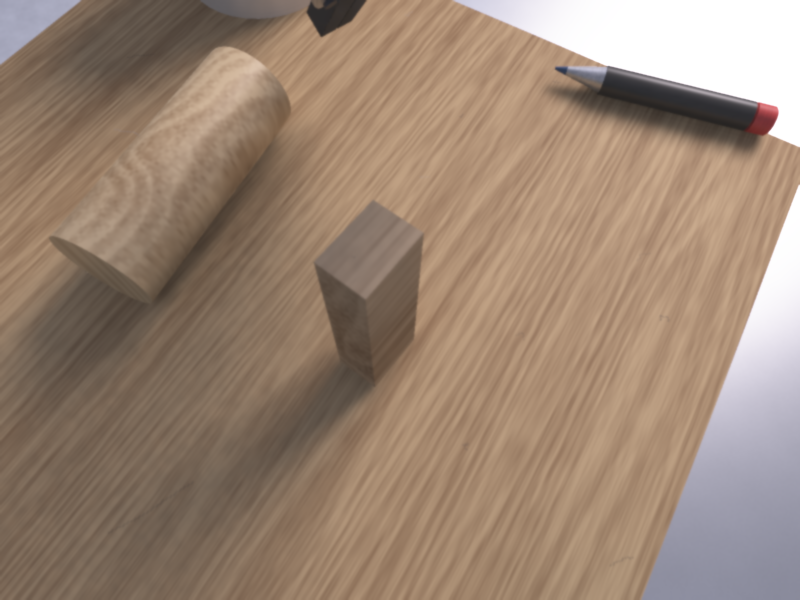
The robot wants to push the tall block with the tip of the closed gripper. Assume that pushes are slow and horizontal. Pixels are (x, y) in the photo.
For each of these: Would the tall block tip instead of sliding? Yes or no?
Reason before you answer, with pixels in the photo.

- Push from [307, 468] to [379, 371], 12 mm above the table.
Center of mass: [374, 308]
The push is 12 mm up, and the edge of the base is 14 mm past the center of mass.
Tipping takes table friction over about 1.2, and most tables have less.
Answer: No
